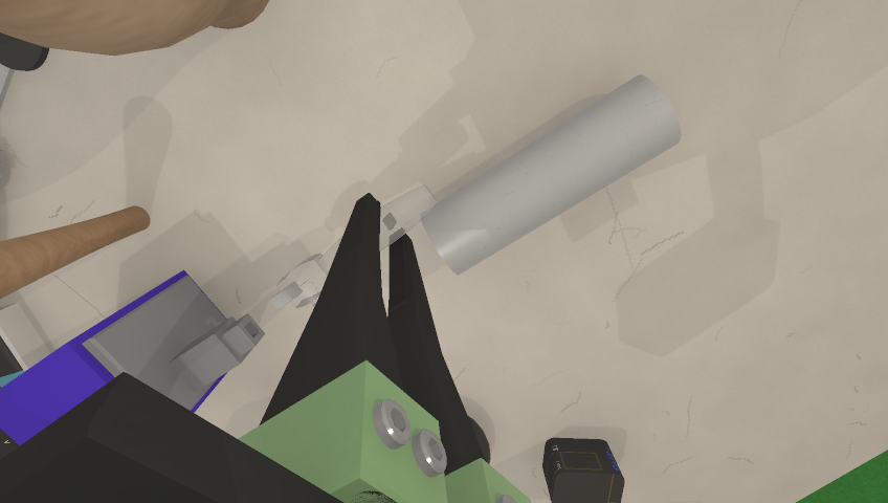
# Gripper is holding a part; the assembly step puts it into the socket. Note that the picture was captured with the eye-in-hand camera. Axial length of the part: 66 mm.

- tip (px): [276, 302]
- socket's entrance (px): [251, 329]
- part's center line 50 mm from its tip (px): [391, 221]
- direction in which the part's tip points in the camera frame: [-0.82, 0.55, 0.14]
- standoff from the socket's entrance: 14.6 mm
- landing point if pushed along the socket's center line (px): [244, 323]
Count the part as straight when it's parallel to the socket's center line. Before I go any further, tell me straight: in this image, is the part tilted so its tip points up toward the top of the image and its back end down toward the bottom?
No
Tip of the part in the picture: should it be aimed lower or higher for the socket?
higher
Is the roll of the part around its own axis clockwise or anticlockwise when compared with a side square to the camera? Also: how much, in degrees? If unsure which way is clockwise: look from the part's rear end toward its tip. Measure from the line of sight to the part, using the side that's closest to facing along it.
Unclear from this view: probably between 19.0° clockwise and 13.0° anticlockwise. I'd look again from closer, or from another side.
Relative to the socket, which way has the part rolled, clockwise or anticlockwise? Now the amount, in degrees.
Unclear from this view: somewhere between 16.0° clockwise and 15.0° anticlockwise. A closer look or another angle would help.
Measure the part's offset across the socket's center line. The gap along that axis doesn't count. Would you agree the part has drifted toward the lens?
Yes
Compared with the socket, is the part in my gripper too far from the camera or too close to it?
It's too close to the camera.
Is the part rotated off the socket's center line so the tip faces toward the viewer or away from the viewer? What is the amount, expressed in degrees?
toward, 2.2°
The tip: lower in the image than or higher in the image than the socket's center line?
higher
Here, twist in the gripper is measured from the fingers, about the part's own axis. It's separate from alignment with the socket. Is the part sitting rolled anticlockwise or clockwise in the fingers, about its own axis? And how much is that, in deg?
Hard to tell from this view: probably between 28.0° clockwise and 4.0° anticlockwise. A closer look or another angle would help.
